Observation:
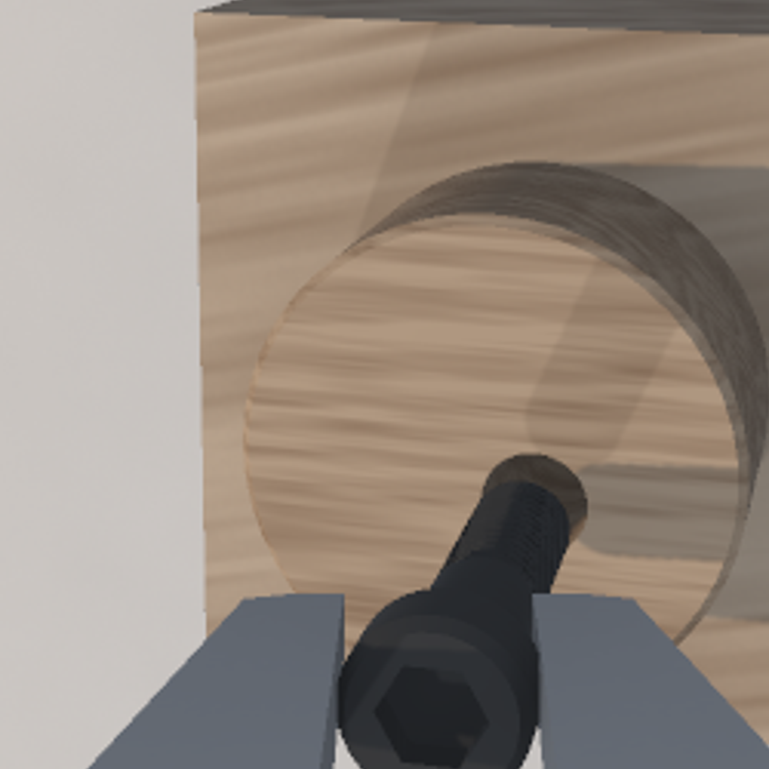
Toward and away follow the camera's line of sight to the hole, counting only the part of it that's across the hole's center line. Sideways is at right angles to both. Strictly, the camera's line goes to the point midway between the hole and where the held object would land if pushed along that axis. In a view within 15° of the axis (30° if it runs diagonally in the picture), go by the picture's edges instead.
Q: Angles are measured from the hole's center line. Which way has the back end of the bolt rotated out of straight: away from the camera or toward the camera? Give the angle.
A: Toward the camera, 3.6°
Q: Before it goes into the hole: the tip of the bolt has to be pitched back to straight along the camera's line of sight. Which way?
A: Toward the lens
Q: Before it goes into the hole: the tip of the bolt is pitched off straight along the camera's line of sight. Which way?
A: Away from the lens
